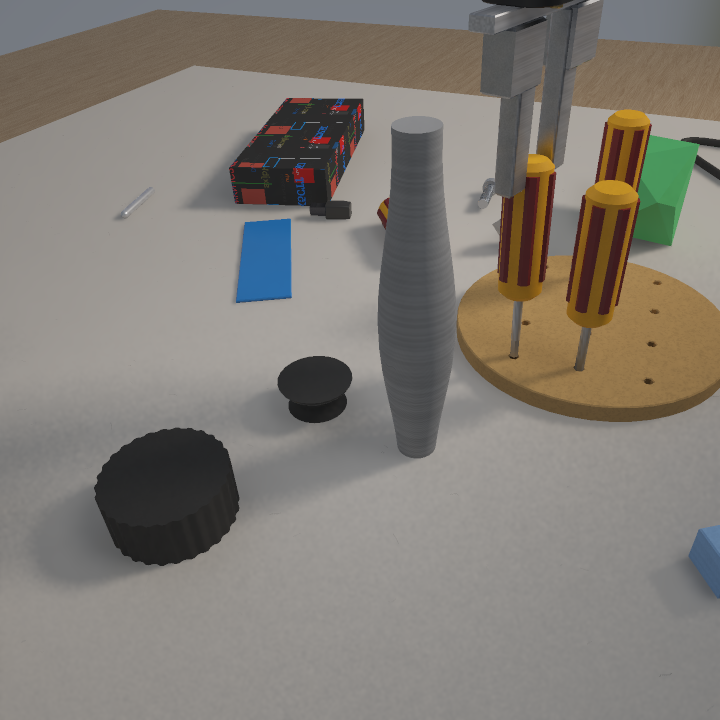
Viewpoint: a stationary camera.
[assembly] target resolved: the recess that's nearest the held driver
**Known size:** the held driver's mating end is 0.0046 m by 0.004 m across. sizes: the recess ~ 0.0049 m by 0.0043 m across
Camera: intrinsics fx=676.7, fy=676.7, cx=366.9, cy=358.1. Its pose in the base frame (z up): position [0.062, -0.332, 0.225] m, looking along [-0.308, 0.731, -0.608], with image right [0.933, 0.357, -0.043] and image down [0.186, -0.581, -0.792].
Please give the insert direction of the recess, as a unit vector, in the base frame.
[0.00, 0.00, -1.00]
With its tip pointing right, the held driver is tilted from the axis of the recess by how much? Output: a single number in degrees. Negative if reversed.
1
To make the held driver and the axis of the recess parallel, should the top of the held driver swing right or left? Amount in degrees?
1° right
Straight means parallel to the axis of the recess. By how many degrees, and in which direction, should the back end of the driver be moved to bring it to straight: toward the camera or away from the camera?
6°, toward the camera
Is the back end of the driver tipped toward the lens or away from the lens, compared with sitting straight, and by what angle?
Away from the lens, 6°
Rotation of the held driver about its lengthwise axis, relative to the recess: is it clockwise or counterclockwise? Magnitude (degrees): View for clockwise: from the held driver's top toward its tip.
Unclear from this view: somewhere between 40° clockwise and 5° counterclockwise. I'd look again from closer, or from another side.
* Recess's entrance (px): (513, 356)
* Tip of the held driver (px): (513, 355)
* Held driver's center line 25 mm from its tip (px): (517, 312)
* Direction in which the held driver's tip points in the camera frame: [0.04, 0.85, 0.53]
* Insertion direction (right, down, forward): [0.04, 0.79, 0.61]
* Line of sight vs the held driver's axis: 59°
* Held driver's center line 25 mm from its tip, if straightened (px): (518, 315)
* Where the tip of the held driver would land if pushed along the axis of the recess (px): (513, 356)
